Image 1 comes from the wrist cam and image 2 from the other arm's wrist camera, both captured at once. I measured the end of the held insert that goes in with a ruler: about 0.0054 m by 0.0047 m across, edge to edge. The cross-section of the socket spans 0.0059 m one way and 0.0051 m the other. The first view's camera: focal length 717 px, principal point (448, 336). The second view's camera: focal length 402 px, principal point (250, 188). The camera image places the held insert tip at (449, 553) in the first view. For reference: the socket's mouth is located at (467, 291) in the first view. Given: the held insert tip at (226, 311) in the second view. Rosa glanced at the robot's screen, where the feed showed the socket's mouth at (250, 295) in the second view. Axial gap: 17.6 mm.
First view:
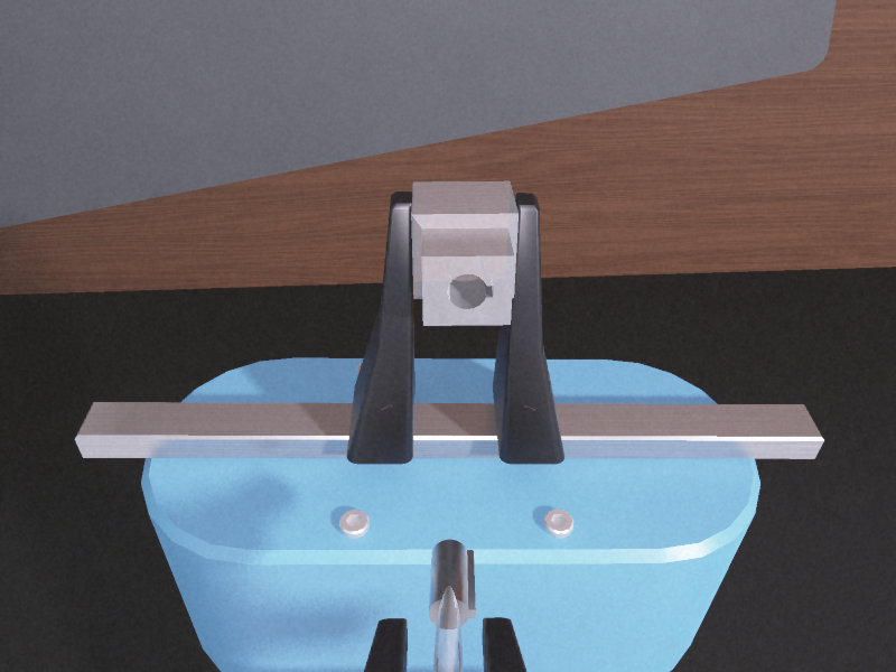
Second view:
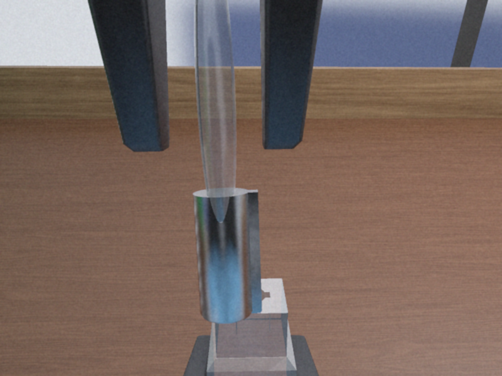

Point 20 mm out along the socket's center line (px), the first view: (475, 383)
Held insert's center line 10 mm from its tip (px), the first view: (449, 610)
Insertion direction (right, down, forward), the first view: [-0.02, -0.53, 0.85]
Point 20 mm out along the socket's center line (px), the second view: (250, 182)
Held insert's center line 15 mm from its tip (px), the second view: (218, 139)
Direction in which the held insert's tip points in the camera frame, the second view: [0.04, 0.99, 0.16]
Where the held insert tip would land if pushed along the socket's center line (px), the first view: (447, 460)
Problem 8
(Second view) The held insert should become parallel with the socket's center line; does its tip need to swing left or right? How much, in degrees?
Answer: 2° left
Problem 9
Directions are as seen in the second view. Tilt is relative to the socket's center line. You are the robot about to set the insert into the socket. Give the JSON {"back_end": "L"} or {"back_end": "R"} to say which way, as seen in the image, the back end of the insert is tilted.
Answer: {"back_end": "L"}
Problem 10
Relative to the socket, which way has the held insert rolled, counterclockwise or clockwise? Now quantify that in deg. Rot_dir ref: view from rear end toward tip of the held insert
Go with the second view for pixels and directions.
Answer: 0°
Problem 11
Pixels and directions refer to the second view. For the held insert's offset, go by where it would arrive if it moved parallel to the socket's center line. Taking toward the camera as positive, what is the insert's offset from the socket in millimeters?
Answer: 28.6 mm
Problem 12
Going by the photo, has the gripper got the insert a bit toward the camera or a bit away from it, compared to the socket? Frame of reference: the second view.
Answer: A bit toward the camera, 28.6 mm.
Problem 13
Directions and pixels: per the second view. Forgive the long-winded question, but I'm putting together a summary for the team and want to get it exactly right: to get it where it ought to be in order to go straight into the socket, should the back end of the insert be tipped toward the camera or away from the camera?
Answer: Toward
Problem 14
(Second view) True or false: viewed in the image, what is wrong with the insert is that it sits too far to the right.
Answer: False
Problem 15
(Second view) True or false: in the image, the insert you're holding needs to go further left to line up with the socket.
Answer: False
